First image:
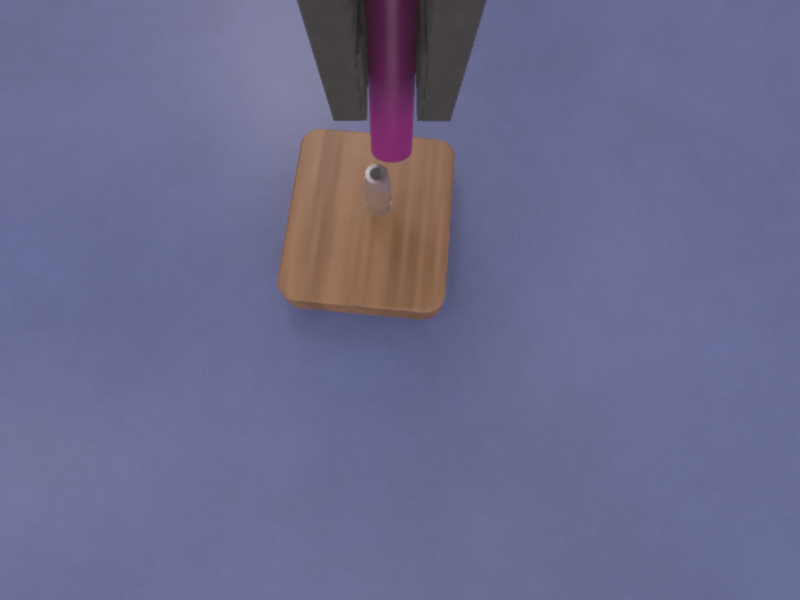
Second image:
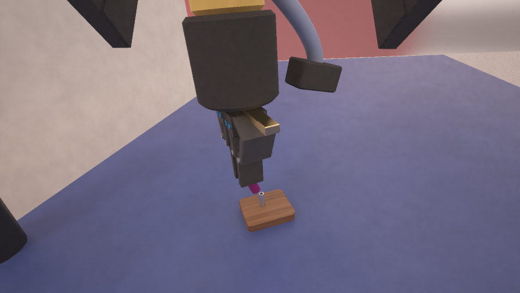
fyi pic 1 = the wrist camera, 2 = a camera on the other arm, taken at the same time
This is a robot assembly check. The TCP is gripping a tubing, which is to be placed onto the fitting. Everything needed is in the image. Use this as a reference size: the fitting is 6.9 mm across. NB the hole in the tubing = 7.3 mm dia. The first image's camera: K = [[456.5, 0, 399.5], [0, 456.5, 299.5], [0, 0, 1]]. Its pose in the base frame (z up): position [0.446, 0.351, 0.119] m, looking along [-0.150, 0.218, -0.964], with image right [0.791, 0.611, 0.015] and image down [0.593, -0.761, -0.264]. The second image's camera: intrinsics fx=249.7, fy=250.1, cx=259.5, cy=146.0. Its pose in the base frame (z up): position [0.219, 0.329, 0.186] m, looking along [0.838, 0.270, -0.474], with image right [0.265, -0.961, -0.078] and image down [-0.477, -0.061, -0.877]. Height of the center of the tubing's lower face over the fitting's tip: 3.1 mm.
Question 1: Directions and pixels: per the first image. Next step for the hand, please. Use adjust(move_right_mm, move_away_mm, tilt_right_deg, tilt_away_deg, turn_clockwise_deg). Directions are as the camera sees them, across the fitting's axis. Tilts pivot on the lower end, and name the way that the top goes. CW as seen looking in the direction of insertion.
adjust(-3.6, -4.0, -1, -20, 0)
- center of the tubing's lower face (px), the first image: (391,150)
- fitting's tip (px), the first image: (376,173)
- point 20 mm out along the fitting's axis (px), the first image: (373,118)
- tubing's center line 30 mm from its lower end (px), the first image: (391,5)
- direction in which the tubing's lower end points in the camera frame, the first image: [-0.02, 0.58, 0.81]
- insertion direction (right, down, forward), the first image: [-0.02, 0.26, 0.96]
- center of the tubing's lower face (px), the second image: (256,190)
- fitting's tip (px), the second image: (261,193)
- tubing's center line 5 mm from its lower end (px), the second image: (254,187)
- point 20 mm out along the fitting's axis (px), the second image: (259,177)
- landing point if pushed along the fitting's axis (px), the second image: (256,192)
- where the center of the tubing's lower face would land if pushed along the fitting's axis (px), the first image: (391,158)

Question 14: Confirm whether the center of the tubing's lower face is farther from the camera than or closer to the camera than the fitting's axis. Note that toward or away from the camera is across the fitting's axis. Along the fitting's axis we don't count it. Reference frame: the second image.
farther

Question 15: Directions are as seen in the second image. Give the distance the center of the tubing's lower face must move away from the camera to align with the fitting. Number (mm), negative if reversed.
-1.9
